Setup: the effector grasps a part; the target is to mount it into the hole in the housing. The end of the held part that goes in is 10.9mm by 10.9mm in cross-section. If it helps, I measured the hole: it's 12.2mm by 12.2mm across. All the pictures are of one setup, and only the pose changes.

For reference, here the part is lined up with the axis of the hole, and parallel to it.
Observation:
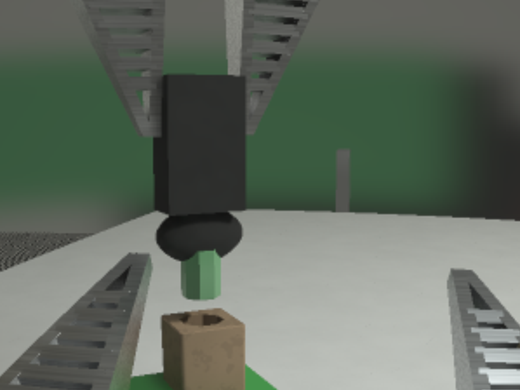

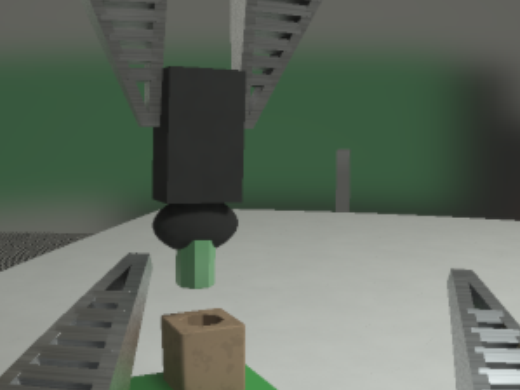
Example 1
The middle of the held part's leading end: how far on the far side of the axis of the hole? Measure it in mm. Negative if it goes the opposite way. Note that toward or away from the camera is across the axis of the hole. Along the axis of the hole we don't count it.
+4.2
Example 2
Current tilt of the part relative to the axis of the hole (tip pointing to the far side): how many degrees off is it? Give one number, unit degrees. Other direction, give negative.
-1
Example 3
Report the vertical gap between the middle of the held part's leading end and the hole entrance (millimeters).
9.7 mm

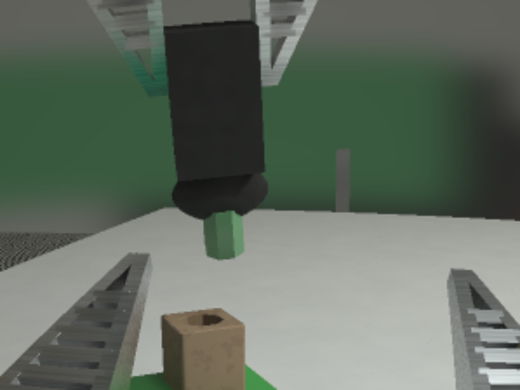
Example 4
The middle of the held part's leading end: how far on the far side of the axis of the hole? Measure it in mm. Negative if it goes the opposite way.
-3.5
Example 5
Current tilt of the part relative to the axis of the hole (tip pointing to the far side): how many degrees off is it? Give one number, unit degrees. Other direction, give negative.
+16
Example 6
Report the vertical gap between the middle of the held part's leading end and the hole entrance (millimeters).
21.5 mm

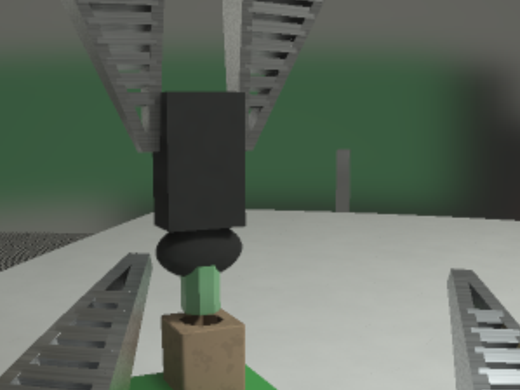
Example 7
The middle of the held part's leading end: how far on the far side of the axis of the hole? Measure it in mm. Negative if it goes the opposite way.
+0.4
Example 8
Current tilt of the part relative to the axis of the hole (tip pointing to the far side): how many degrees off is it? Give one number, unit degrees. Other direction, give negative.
0
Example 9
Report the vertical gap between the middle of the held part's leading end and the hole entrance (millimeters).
2.7 mm

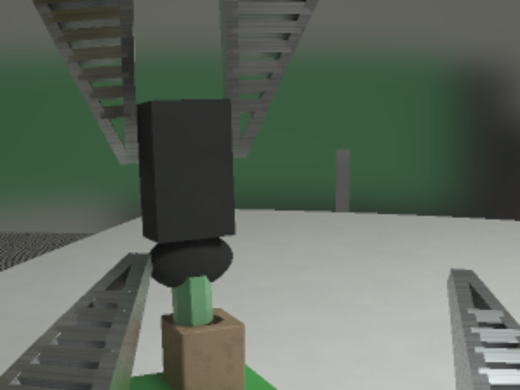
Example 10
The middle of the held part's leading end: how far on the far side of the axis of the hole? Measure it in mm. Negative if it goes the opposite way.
-2.8
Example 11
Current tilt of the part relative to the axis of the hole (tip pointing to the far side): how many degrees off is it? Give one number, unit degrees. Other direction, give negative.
-1
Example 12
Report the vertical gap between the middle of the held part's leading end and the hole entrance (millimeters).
0.3 mm

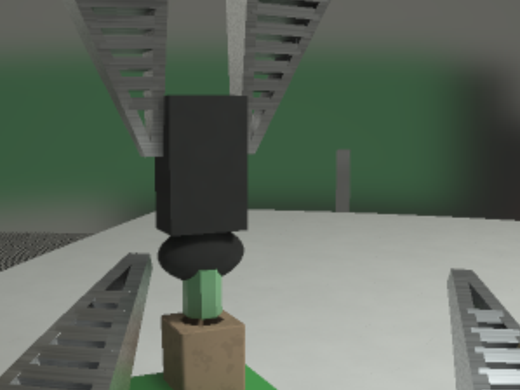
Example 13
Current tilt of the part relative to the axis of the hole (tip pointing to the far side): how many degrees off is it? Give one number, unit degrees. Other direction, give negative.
0
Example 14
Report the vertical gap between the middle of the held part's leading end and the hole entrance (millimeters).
1.7 mm

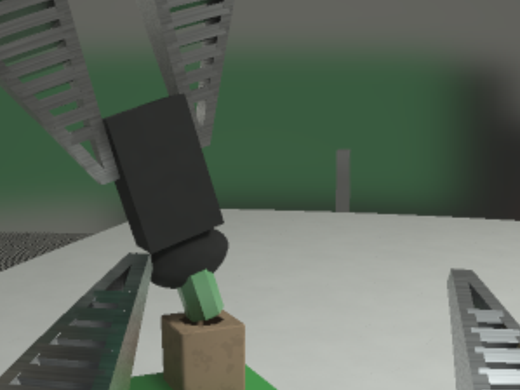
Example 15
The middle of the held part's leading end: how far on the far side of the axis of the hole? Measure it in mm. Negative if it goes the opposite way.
+0.8
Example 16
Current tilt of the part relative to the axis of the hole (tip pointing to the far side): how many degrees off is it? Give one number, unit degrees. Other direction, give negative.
+6
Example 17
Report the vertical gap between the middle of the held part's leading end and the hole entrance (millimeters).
1.7 mm

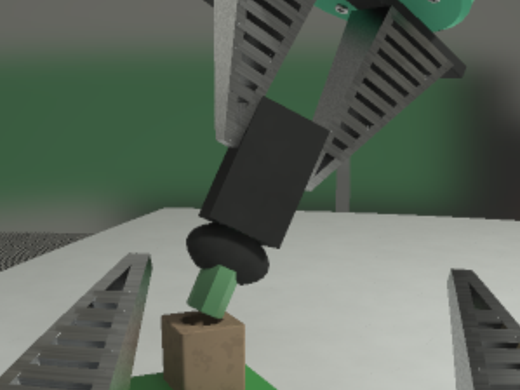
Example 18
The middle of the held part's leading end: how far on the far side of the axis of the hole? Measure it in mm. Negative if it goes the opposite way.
-2.4
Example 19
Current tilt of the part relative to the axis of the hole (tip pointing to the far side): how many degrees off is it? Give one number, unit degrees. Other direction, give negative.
-12
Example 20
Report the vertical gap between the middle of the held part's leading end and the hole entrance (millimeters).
3.2 mm
